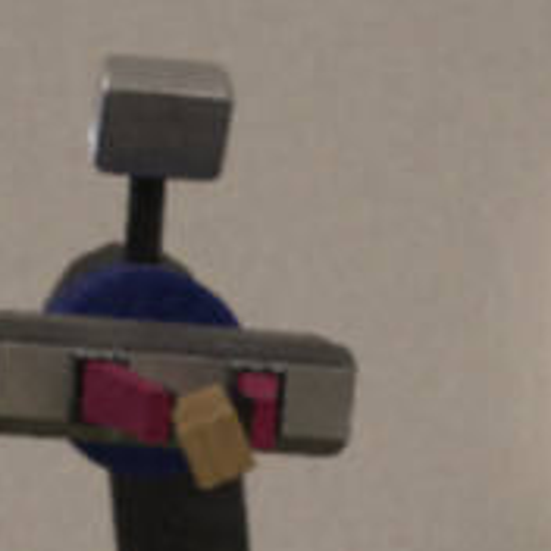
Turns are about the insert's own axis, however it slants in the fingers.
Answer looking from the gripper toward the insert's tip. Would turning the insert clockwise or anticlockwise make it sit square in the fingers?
Anticlockwise
